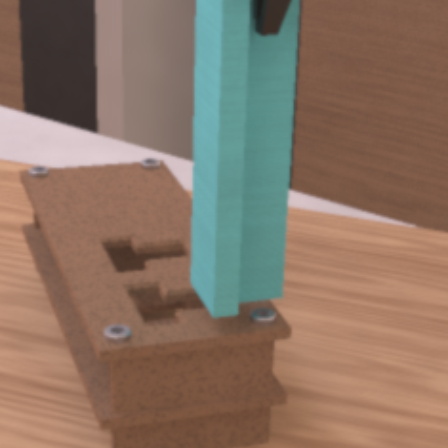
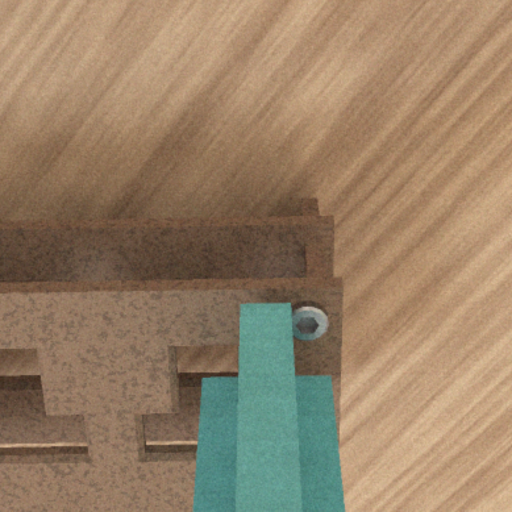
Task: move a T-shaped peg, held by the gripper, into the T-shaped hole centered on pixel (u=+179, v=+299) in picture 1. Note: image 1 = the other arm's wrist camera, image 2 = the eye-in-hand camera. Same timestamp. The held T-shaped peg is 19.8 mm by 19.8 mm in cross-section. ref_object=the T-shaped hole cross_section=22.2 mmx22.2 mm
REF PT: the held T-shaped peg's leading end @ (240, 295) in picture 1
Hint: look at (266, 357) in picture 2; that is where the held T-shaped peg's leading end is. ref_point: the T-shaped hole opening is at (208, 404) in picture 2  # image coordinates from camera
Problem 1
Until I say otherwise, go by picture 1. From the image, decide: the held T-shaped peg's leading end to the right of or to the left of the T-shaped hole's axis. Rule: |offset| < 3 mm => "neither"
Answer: Right

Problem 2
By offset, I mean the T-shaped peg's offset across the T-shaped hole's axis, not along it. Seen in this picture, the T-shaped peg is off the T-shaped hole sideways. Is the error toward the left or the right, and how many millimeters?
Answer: Toward the right, 15.1 mm

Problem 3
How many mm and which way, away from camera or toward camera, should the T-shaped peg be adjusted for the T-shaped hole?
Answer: 5.3 mm away from the camera.

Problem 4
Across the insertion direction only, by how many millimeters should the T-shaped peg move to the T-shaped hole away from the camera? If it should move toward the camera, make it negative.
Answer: +5.3 mm

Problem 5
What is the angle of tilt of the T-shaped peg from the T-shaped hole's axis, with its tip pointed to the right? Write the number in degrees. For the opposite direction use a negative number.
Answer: 0

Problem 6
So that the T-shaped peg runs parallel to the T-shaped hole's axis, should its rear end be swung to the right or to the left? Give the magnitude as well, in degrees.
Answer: 0°
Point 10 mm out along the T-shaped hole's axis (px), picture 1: (180, 264)
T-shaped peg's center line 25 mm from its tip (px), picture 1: (243, 201)
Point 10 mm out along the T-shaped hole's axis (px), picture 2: (205, 449)
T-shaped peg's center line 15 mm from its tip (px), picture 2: (267, 425)
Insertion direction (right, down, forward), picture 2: [-0.01, -0.45, 0.89]
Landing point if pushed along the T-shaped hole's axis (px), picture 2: (266, 339)
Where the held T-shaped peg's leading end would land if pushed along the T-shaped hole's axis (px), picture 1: (239, 310)

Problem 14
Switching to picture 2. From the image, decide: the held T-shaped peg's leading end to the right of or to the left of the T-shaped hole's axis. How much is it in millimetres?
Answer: 8.9 mm right

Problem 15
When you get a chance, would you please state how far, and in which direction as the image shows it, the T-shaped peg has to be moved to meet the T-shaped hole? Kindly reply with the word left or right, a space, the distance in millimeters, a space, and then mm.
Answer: left 8.9 mm
